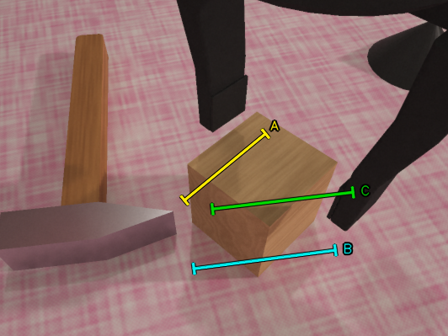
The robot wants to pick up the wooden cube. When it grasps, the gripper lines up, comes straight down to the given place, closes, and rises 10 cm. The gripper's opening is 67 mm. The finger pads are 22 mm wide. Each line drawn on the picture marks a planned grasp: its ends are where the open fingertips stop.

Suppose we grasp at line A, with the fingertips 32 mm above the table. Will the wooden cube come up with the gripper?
Yes.
